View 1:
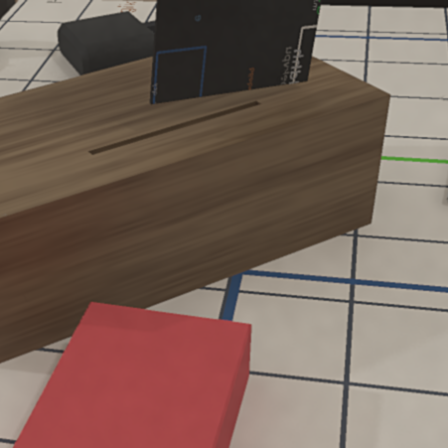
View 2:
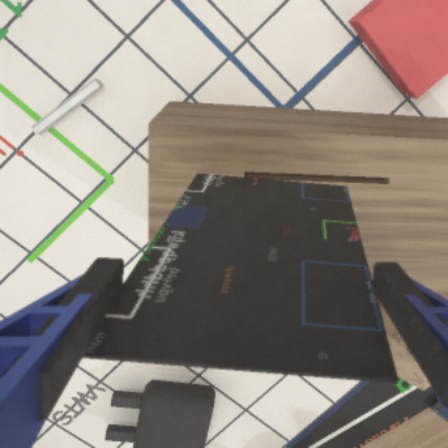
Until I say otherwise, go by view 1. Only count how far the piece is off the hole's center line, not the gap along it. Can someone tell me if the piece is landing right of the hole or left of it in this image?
It's landing right of it.
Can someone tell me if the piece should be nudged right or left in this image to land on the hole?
It should be nudged left.
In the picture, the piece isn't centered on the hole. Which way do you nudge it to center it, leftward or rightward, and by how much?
Leftward, 15.2 mm
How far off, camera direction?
9.4 mm too far from the camera.
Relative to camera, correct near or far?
Near
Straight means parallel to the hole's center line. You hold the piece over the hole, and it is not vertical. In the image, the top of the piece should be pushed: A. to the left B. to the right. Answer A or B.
A
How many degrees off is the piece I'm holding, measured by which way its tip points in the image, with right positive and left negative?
-5°
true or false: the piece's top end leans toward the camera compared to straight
false
